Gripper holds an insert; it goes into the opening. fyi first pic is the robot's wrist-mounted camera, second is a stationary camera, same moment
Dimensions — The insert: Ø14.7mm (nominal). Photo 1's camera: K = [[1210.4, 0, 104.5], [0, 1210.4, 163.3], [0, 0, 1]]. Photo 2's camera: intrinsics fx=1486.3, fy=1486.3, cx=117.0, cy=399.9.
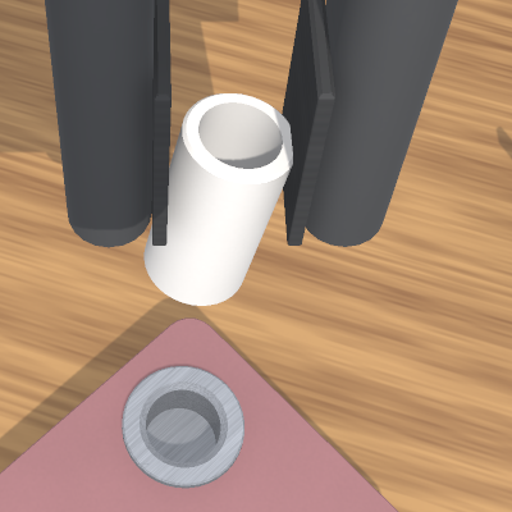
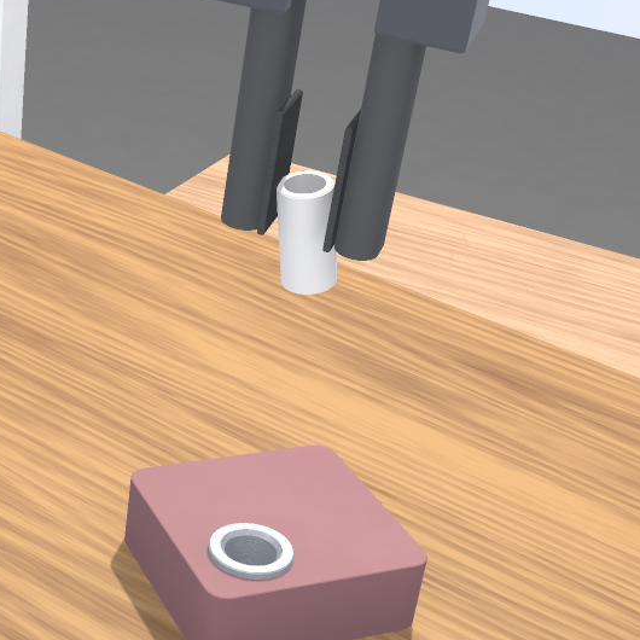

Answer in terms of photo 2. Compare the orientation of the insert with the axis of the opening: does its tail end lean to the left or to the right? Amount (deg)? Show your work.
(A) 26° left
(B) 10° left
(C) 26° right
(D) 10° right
Bottom at x=308, y=279
20 mm back along its center line: x=306, y=212
If it were straight, that would be at x=320, y=209
The difference has a component of 13.4 px to the left
At about 3.93 px/mm, that's 13.4 / 3.93 = 3.4 mm
Its tail end leans asin(3.4 / 20) = 10° that way, so its bottom points to the right
Final answer: B
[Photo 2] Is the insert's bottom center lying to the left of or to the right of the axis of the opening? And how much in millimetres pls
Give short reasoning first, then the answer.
Bottom at x=308, y=279, opening at x=251, y=547
Gap along the axis ≈ 85.9 mm
Pushed straight in, it lands at x=265, y=544
Its miss has a component of 13.7 px to the right
Scale that way ≈ 3.45 px/mm
Offset = 13.7 / 3.45 = 4.0 mm
Final answer: 4.0 mm right
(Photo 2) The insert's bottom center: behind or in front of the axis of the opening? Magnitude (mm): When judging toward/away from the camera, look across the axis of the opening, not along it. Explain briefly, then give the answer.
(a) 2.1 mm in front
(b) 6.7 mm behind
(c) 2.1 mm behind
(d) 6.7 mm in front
Photo 2: bottom at x=308, y=279, opening at x=251, y=547
Photo 1: bottom at x=194, y=261, opening at x=183, y=423
Let g be the gap along the axis, d the offset away from photo 2's camera, and s the offset to the right in photo 2
s ≈ 4.0 mm
In photo 2 it looks 71.7 mm out along the axis: 0.82 g + 0.57 d = 71.7
In photo 1 it looks 22.5 mm out along the axis: 0.3 g - 0.87 d - 0.38 s = 22.5
Solving: g = 86.0 mm, d = 2.1 mm
Final answer: c
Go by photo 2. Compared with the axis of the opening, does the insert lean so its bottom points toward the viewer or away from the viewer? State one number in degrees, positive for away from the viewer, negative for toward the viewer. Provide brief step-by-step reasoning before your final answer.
Bottom at x=308, y=279
20 mm back along its center line: x=306, y=212
If it were straight, that would be at x=320, y=209
The difference has a component of 3.8 px toward the viewer
At about 1.48 px/mm, that's 3.8 / 1.48 = 2.6 mm
Its tail end leans asin(2.6 / 20) = 7° that way, so its bottom points away from the viewer
Final answer: +7
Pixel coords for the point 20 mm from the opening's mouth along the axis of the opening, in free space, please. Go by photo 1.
x=189, y=392
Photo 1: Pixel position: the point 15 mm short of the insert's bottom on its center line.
x=217, y=198
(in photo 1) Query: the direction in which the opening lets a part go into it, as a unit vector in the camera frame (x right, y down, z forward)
[0.00, 0.49, 0.87]
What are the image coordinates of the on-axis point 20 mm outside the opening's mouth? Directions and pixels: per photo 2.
x=260, y=490
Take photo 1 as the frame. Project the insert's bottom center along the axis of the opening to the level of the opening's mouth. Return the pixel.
x=167, y=438
